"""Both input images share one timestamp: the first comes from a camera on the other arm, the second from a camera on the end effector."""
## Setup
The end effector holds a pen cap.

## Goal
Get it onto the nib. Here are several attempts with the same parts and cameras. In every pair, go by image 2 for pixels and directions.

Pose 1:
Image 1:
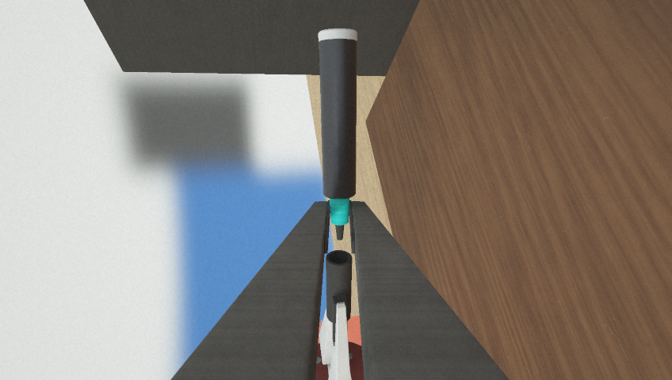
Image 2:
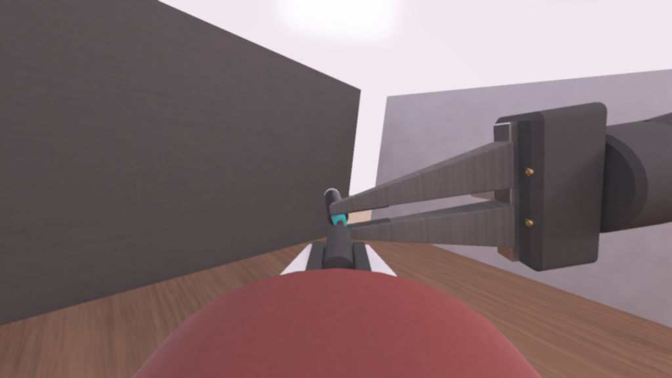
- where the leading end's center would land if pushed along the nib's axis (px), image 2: [336, 228]
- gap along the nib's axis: 1.22 cm

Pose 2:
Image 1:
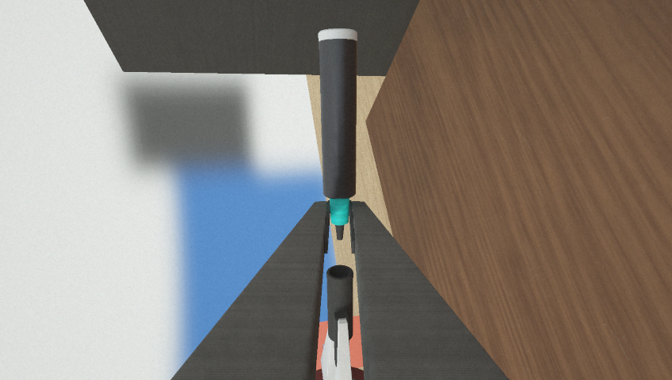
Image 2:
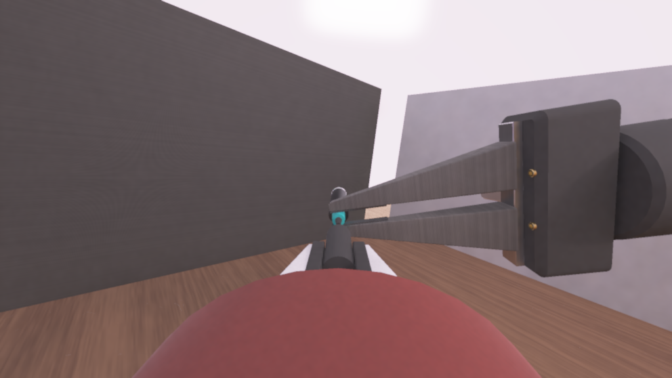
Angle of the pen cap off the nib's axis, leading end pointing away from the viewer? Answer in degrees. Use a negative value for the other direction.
0
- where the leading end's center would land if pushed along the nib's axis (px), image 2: [338, 224]
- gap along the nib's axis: 1.88 cm

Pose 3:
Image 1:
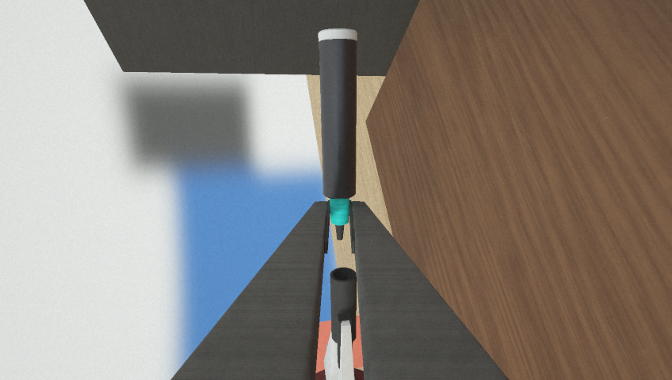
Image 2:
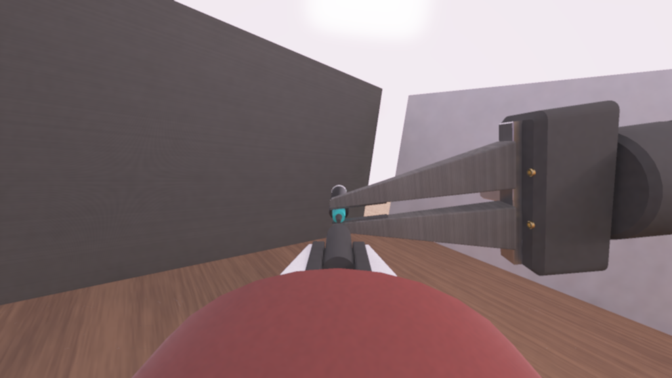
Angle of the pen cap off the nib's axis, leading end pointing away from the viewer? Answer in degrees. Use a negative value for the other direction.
0
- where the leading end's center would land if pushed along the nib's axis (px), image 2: [338, 223]
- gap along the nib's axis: 2.05 cm

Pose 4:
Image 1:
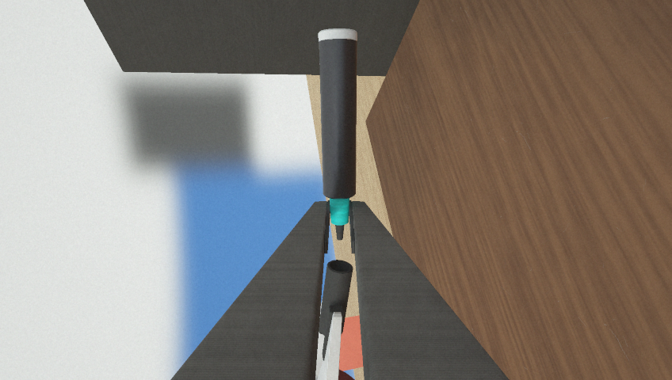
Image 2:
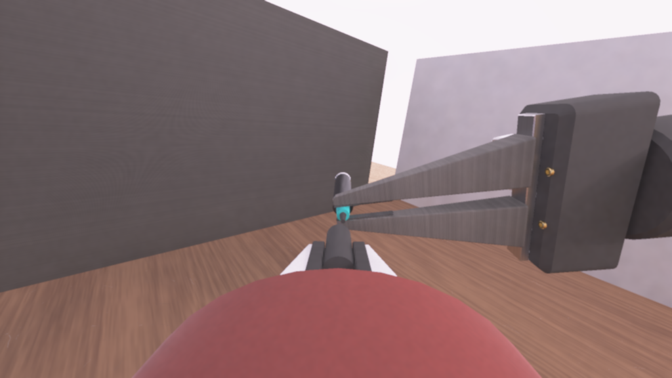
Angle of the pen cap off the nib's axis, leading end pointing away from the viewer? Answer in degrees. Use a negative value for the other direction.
+8
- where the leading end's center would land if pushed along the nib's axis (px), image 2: [339, 221]
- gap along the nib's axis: 1.72 cm

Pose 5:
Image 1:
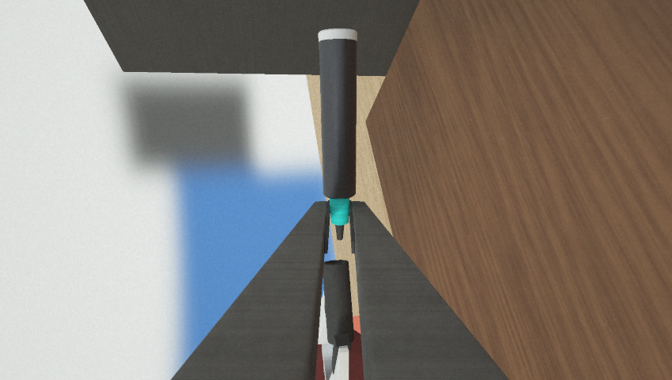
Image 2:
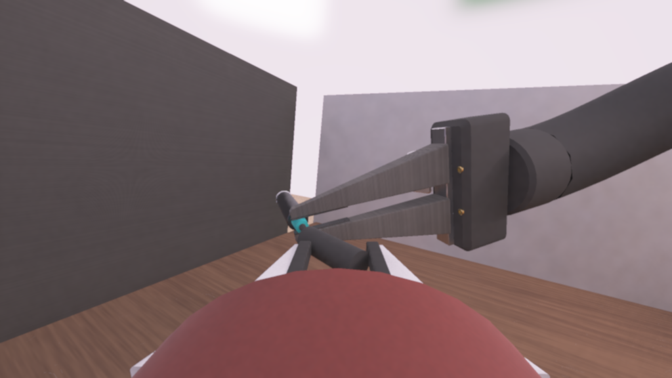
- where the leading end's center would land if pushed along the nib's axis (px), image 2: [302, 229]
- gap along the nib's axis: 1.44 cm
